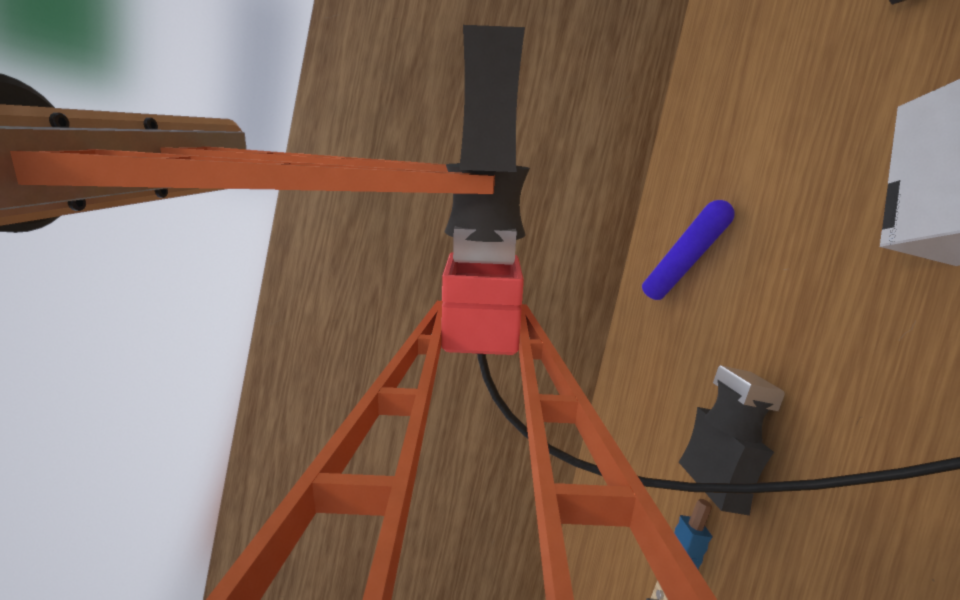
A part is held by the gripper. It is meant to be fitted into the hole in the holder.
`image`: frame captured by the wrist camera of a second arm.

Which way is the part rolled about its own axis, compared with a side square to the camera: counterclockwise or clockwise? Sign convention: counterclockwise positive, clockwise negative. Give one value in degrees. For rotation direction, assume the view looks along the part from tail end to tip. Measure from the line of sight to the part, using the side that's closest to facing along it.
0

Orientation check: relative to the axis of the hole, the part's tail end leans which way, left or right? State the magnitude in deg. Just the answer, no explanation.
0°

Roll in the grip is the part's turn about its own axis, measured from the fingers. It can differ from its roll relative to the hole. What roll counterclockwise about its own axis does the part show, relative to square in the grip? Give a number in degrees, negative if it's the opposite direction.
6

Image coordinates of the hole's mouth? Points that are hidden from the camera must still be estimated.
(483, 264)

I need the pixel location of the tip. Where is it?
(484, 253)

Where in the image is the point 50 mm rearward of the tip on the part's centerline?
(491, 77)

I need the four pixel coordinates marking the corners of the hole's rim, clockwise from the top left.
(456, 253), (511, 255), (515, 277), (451, 274)

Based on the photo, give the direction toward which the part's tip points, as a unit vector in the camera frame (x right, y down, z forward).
[-0.04, 0.95, 0.32]

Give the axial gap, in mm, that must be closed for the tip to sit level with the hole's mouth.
3 mm

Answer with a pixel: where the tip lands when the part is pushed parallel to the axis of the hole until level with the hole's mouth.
(483, 264)
